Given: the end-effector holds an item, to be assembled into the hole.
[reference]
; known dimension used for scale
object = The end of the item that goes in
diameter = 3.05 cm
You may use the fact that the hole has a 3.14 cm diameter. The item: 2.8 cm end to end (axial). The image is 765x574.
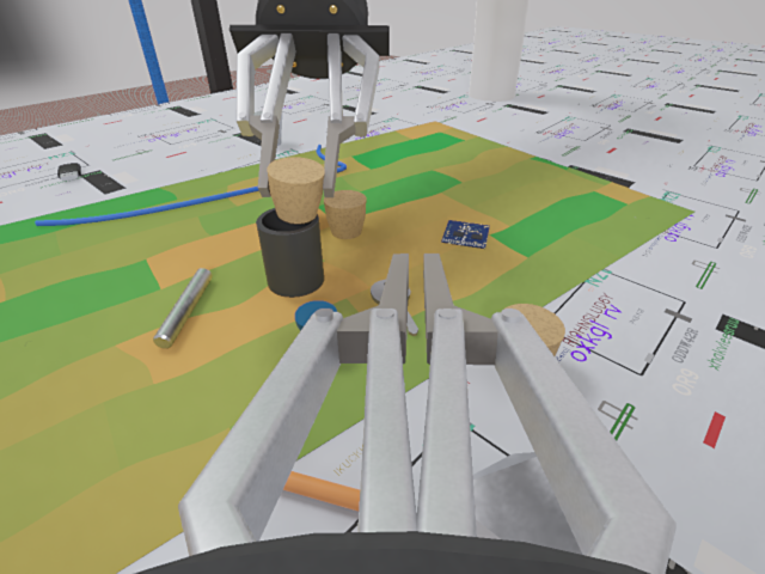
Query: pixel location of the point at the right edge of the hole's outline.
(313, 216)

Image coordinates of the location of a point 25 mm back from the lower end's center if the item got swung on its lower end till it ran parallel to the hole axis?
(292, 173)

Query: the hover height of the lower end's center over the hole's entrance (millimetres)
3.3 mm

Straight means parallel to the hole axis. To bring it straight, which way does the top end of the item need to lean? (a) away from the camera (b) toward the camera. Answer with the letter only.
a

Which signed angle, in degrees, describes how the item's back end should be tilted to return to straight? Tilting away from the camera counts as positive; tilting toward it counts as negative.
+6°

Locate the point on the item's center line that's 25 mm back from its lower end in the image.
(296, 175)

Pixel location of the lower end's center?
(297, 212)

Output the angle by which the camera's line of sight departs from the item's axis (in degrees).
58°

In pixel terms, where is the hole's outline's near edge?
(289, 231)

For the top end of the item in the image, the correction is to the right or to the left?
left

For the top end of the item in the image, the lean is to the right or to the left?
right

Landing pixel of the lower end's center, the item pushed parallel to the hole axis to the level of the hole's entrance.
(297, 217)

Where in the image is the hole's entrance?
(287, 218)

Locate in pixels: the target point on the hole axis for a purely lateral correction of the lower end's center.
(287, 214)
